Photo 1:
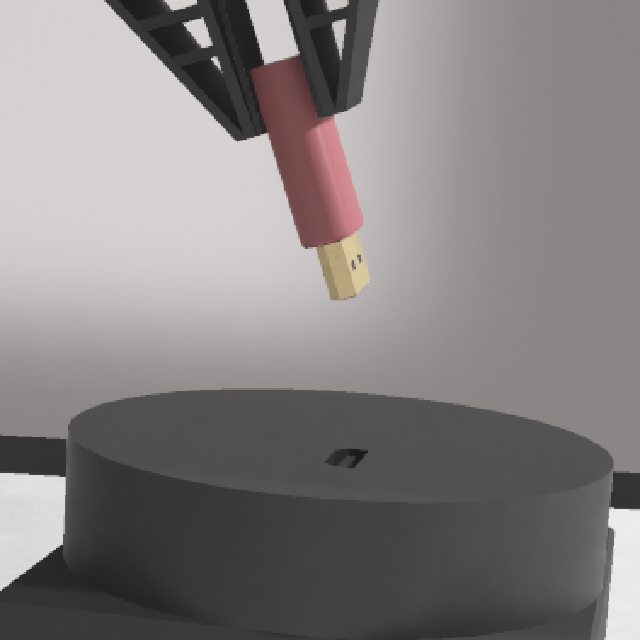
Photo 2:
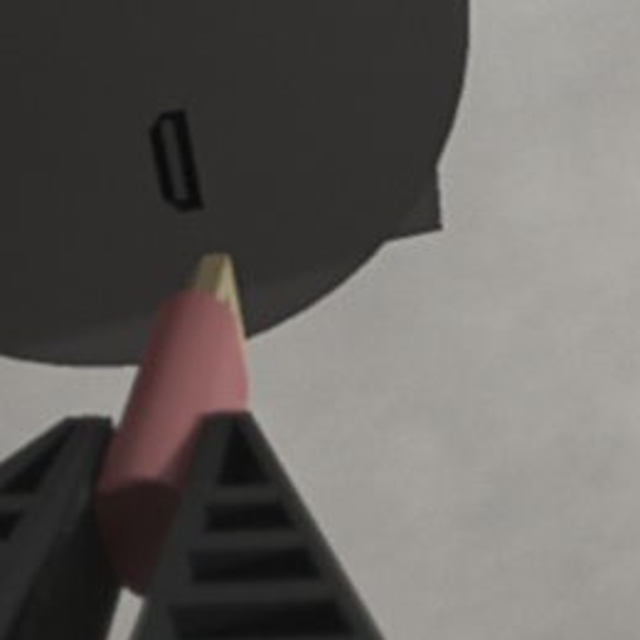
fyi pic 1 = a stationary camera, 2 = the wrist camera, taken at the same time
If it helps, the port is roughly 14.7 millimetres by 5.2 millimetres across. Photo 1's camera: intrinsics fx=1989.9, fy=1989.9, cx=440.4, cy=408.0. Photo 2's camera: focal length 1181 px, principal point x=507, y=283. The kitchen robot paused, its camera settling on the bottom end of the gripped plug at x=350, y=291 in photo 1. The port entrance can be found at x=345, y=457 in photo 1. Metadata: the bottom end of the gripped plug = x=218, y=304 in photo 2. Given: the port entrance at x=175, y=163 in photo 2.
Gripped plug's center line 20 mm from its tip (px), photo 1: x=313, y=167
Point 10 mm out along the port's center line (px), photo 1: x=349, y=396
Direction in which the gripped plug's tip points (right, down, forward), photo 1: [0.27, 0.94, 0.20]
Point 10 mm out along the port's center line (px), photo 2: x=186, y=194
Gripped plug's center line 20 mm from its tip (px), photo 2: x=185, y=418
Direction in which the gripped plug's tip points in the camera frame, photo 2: [-0.03, -0.57, 0.82]
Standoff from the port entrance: 27.5 mm
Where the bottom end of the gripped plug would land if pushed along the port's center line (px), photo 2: x=183, y=206
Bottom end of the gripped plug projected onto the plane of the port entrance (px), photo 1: x=338, y=465
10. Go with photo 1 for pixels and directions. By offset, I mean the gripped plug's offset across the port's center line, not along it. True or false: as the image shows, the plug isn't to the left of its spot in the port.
False
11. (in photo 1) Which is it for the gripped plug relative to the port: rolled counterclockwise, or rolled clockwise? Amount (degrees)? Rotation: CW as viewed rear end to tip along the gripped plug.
0.0°
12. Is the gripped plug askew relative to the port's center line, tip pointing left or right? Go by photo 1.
Right
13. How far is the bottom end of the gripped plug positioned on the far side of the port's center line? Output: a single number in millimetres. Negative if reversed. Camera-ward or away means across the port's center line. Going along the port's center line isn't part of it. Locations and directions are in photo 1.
-6.2
